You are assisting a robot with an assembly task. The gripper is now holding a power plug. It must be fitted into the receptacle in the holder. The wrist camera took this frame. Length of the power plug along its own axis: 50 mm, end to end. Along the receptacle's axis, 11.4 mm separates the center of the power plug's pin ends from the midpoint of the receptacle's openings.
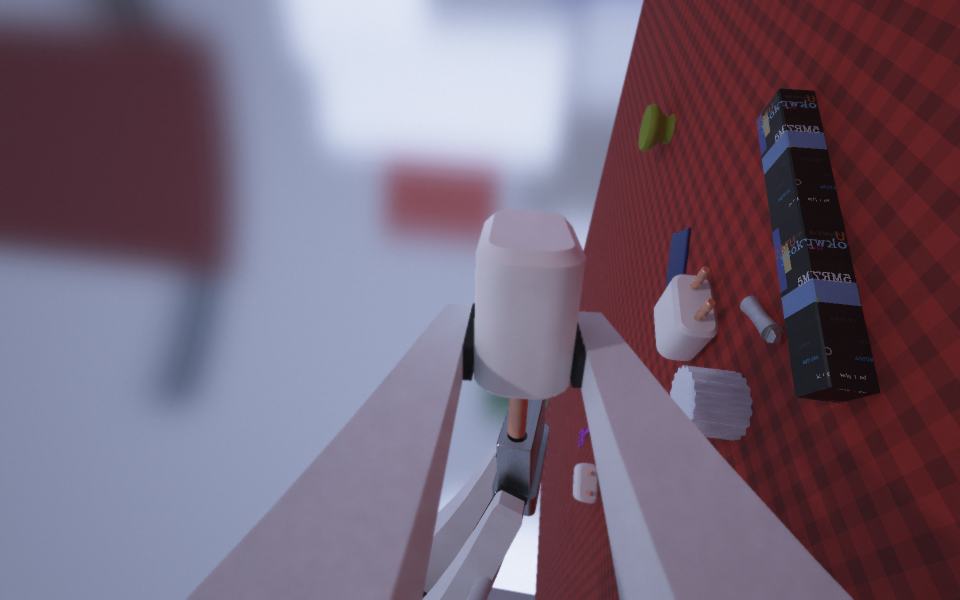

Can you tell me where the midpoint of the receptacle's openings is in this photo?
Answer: (523, 413)
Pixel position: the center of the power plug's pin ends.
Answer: (516, 409)
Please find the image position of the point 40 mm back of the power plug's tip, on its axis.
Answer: (527, 267)
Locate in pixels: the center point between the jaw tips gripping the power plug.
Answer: (522, 320)
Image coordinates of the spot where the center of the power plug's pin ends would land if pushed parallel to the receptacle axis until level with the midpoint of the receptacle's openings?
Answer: (516, 441)
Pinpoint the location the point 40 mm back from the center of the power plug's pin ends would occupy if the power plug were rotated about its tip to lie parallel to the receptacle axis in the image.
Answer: (518, 269)
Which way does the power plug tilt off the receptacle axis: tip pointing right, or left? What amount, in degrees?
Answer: Left, 2.8°
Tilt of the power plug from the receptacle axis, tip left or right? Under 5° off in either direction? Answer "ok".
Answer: ok
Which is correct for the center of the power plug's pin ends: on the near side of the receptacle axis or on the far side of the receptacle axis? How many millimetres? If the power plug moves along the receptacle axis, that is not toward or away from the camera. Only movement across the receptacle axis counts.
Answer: Near side, 12 mm
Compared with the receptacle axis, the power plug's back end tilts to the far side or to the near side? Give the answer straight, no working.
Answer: Far side
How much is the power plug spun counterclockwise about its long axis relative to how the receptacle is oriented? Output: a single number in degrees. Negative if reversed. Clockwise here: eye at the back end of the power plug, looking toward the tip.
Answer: 11.0
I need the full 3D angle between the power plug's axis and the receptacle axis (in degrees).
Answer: 3.3°
